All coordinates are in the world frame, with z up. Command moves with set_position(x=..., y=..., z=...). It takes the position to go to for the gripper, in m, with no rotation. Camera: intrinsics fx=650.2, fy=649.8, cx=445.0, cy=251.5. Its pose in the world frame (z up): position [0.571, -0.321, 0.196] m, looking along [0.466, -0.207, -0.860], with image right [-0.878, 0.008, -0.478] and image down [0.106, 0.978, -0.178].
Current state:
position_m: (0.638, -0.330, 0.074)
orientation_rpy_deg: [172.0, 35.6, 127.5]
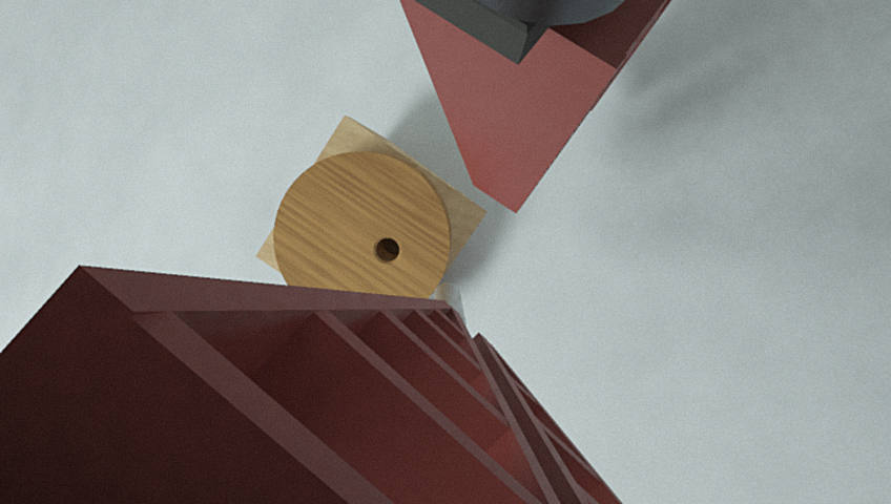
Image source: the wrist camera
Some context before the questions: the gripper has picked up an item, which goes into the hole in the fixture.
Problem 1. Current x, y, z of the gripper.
(0.638, -0.330, 0.074)
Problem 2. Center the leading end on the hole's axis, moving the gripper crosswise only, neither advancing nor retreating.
set_position(x=0.655, y=-0.338, z=0.085)
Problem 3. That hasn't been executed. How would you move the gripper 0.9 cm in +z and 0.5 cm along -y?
set_position(x=0.638, y=-0.335, z=0.083)
